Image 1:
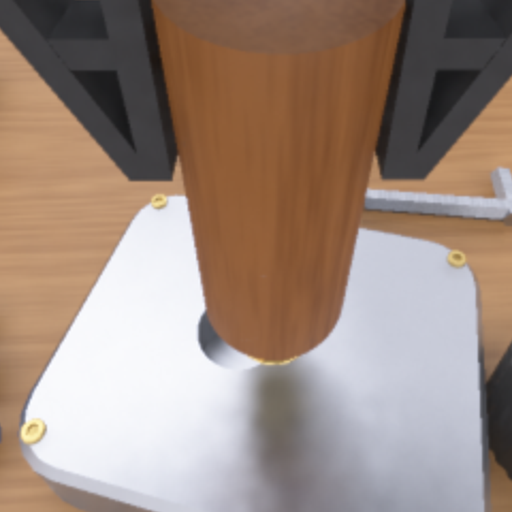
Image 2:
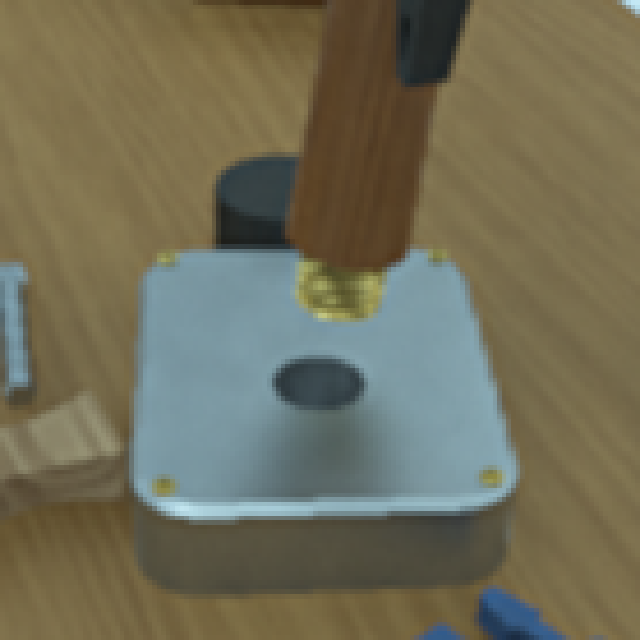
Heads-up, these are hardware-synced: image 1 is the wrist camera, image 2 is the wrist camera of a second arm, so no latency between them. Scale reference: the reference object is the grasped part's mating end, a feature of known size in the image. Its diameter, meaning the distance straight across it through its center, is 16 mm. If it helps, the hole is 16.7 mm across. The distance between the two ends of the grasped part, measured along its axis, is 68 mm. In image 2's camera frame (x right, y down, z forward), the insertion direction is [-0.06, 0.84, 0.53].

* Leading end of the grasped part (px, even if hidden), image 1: x=273, y=321
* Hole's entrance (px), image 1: x=239, y=328
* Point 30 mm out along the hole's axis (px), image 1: x=230, y=233
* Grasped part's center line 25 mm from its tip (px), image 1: x=274, y=250
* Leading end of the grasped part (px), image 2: x=337, y=301
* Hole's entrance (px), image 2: x=319, y=382
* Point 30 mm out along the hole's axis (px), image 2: x=324, y=238
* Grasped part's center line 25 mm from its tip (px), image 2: x=359, y=176
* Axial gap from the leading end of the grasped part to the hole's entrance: 12 mm
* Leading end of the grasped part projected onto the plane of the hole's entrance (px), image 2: x=334, y=357
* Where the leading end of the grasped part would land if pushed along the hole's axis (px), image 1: x=273, y=353

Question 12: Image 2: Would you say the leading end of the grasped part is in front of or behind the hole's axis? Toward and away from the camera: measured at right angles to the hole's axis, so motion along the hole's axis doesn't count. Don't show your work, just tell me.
Behind

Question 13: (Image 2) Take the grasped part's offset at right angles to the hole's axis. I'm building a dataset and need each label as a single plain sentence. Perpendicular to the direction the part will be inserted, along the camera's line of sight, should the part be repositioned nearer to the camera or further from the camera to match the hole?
It should be repositioned nearer to the camera.

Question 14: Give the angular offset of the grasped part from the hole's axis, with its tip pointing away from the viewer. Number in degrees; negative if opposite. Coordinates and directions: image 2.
-3.0

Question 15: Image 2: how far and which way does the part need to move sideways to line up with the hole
3 mm left

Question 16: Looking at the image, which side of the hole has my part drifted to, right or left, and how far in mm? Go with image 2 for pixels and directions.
Right, 3 mm

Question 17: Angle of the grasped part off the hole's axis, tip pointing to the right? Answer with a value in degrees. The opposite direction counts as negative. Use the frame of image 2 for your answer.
-6.9

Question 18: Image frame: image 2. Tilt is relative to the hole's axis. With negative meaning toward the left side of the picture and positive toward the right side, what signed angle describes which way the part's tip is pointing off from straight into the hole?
-6.9°
